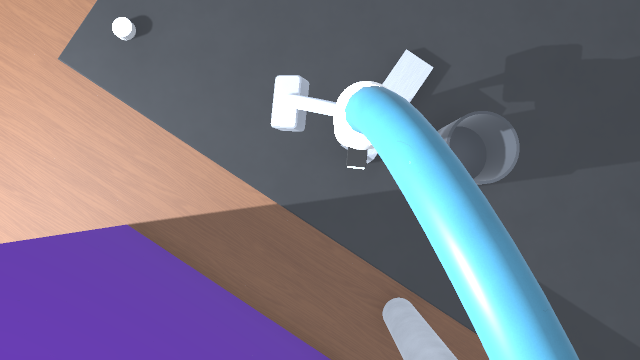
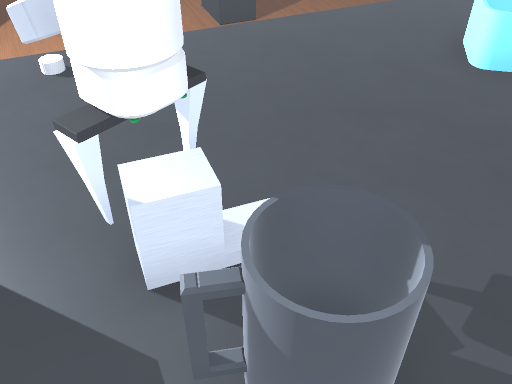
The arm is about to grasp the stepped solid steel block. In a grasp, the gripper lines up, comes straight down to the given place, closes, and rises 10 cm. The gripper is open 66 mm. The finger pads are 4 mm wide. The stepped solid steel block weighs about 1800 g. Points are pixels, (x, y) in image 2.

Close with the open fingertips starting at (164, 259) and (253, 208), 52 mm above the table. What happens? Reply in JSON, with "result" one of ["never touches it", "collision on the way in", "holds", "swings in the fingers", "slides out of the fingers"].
{"result": "never touches it"}
